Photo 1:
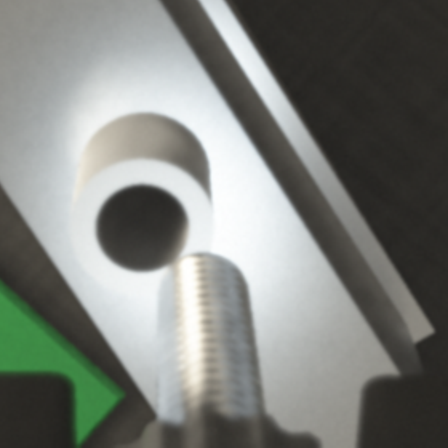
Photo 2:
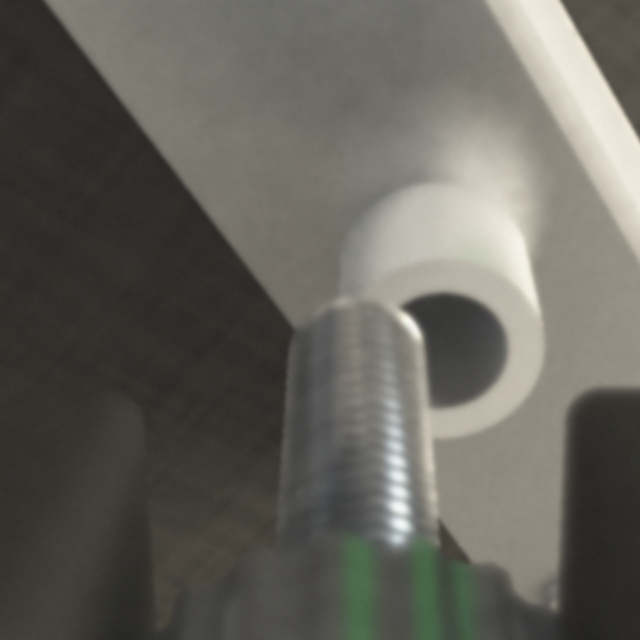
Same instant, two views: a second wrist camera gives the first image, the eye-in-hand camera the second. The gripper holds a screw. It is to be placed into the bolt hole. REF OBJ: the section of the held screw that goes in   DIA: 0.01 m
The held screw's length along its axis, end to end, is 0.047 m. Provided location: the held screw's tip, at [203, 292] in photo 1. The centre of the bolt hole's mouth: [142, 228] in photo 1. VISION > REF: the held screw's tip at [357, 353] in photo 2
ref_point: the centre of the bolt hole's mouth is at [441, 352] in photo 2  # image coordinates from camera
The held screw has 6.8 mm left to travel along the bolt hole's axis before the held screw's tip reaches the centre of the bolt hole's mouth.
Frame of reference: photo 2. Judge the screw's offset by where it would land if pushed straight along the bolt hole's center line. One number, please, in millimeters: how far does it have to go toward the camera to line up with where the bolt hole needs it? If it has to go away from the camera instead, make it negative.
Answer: -4 mm
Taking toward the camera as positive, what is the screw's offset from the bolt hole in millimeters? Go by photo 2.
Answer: 4 mm
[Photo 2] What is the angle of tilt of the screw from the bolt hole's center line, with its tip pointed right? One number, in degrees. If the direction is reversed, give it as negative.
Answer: 0
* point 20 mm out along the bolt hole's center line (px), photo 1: [138, 325]
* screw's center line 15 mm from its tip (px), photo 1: [208, 375]
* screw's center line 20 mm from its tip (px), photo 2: [357, 513]
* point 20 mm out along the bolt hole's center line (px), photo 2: [456, 500]
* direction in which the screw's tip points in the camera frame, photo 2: [-0.01, -0.56, 0.83]
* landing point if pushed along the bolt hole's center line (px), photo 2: [357, 309]
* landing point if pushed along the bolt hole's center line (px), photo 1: [201, 261]
